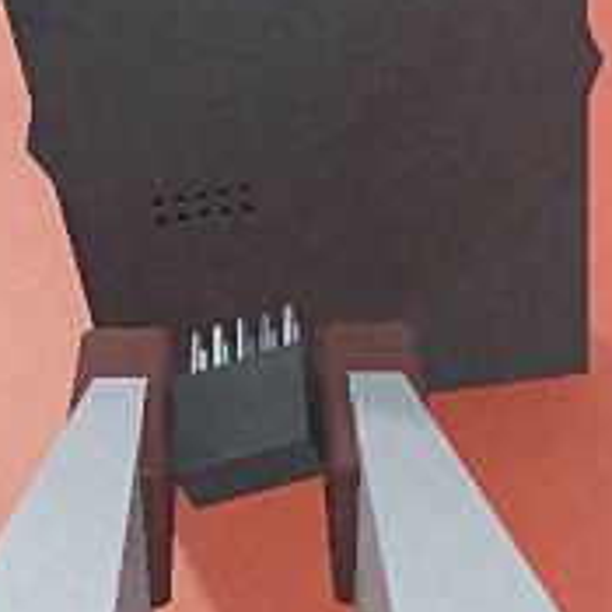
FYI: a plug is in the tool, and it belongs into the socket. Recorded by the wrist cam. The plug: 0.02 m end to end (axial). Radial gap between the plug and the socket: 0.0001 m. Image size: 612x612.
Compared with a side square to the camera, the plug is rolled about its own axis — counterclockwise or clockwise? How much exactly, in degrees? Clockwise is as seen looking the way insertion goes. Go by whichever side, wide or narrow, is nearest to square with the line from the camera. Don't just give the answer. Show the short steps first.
Across its tip, its midline runs from (196, 346) to (296, 316)
Square to the camera, that would run from (192, 333) to (299, 330)
So it's rolled about 20° counterclockwise
=> counterclockwise, 20 degrees
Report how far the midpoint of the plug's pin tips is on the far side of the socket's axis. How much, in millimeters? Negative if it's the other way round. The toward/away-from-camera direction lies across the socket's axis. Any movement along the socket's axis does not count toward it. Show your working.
Tip at (246, 331), socket at (202, 206)
Gap along the axis ≈ 22.4 mm
Pushed straight in, it lands at (243, 223)
Its miss has a component of 17.5 px away from the camera
Scale that way ≈ 7.52 px/mm
Offset = 17.5 / 7.52 = 2.3 mm
=> 2.3
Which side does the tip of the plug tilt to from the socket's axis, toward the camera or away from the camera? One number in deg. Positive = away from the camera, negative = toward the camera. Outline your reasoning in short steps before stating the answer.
If it were straight, the plug would be seen about 35° from end-on
It's seen about 42° from end-on
Its tail end leans 42 - 35 = 7° away from the camera, so its tip points toward the camera
=> -7
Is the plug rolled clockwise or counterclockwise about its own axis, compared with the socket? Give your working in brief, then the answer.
Across its tip, its midline runs from (196, 346) to (296, 316)
Matched to the socket, that would run from (193, 338) to (299, 325)
So it's rolled about 12° counterclockwise
=> counterclockwise
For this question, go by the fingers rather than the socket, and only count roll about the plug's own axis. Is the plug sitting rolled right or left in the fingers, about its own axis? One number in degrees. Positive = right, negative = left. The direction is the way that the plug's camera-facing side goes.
-20
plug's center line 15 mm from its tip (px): (248, 436)
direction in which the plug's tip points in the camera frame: [-0.01, -0.71, 0.71]
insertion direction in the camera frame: [-0.01, -0.61, 0.79]
